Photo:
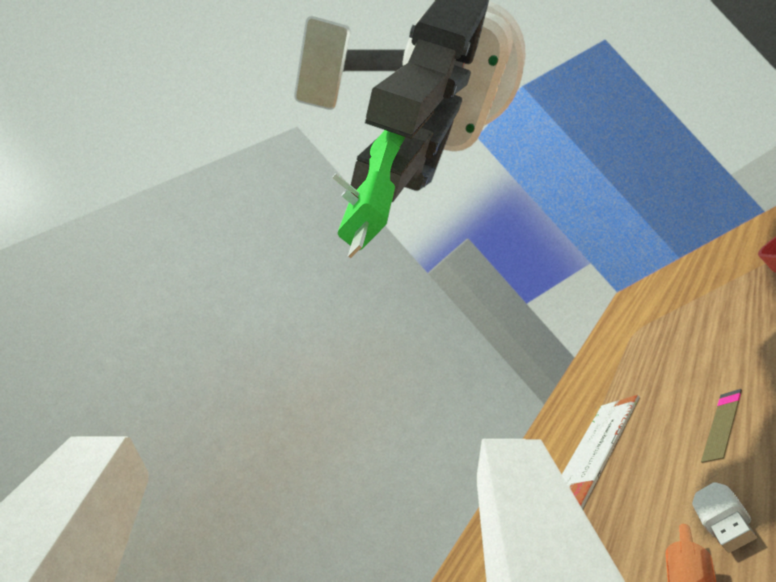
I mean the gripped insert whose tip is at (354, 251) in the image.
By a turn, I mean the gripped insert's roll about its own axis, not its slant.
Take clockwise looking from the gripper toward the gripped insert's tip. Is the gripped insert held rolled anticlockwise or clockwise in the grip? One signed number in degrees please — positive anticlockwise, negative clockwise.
27

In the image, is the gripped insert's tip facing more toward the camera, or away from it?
toward

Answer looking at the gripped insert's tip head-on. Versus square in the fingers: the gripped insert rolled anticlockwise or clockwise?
clockwise
